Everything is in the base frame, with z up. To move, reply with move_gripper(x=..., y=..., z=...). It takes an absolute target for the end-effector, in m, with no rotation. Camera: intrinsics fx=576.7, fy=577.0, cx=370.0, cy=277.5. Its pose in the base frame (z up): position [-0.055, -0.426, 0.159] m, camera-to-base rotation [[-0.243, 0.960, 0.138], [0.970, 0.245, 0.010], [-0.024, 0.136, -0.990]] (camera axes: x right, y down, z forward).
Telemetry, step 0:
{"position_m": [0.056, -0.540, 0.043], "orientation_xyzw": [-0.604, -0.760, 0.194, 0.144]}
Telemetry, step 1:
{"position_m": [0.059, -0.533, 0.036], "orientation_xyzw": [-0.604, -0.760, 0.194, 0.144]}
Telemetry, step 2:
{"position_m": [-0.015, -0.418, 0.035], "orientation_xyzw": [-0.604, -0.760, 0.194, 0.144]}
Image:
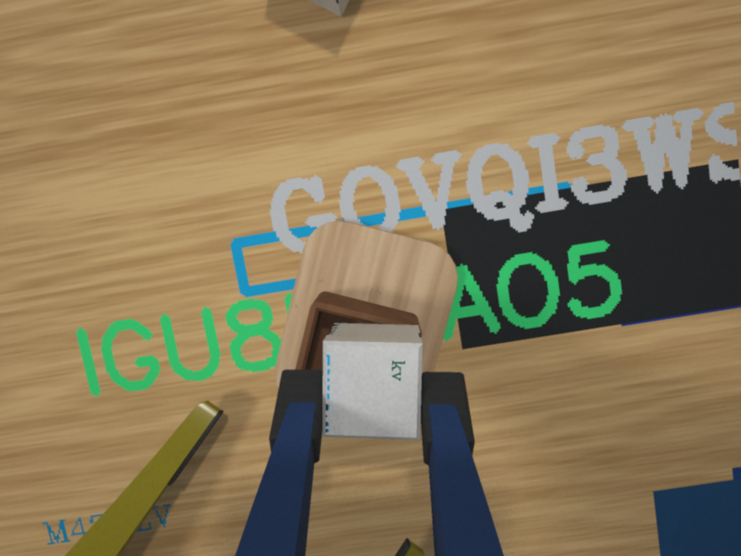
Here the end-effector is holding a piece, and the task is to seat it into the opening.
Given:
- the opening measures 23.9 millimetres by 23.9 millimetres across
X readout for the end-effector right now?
-0.015 m
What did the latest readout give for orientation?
[-0.604, -0.760, 0.194, 0.144]
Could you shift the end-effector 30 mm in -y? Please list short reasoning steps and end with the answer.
Now at [-0.015, -0.418, 0.035]
Move by [0.000, -0.030, 0.000]
x: -0.015 + 0.000 = -0.015
y: -0.418 - 0.030 = -0.448
z: 0.035 + 0.000 = 0.035
Final answer: move_gripper(x=-0.015, y=-0.448, z=0.035)
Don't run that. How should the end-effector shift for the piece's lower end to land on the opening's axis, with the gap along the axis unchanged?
move_gripper(x=-0.012, y=-0.423, z=0.035)
